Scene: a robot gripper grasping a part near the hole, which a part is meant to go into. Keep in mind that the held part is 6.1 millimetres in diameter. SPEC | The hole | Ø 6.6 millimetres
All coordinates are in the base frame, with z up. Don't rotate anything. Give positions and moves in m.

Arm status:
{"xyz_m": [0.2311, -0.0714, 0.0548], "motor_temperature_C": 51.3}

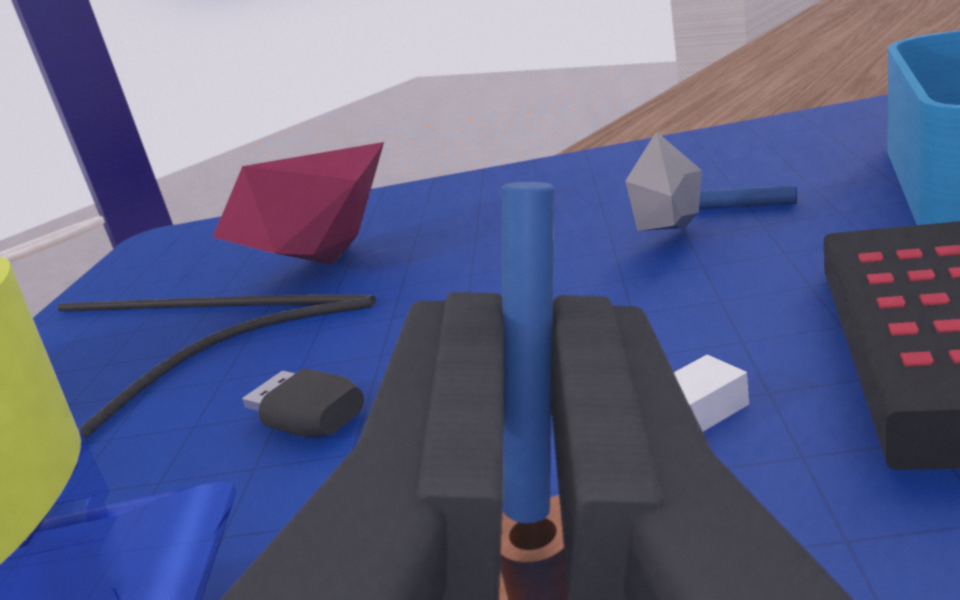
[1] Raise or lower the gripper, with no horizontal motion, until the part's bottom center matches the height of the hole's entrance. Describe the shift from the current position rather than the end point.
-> [0.0000, 0.0000, -0.0050]
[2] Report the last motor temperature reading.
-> 51.3 C
